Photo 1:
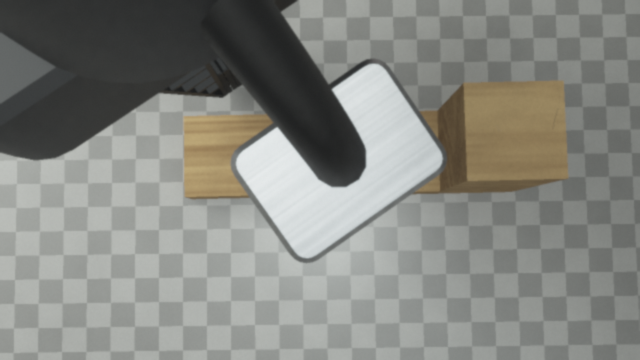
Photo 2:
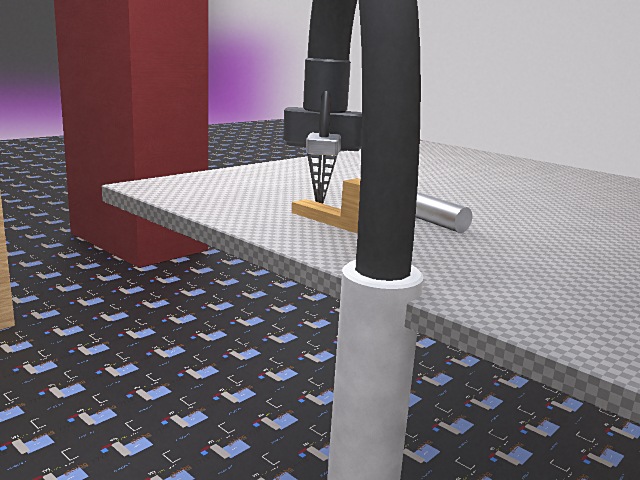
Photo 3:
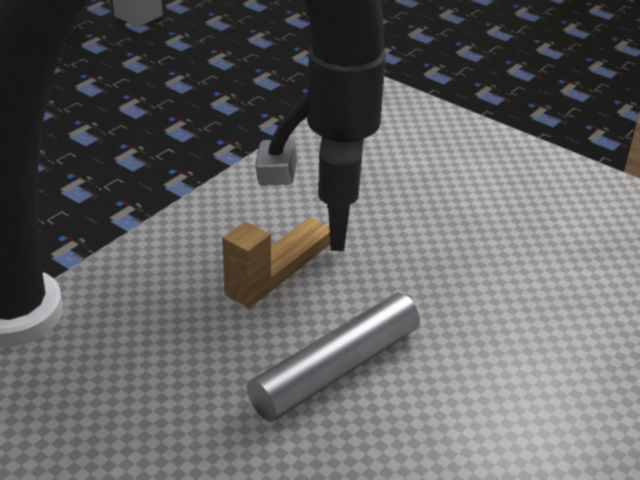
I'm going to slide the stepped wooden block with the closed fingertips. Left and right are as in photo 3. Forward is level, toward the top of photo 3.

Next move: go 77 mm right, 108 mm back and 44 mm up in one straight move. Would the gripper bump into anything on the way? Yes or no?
No
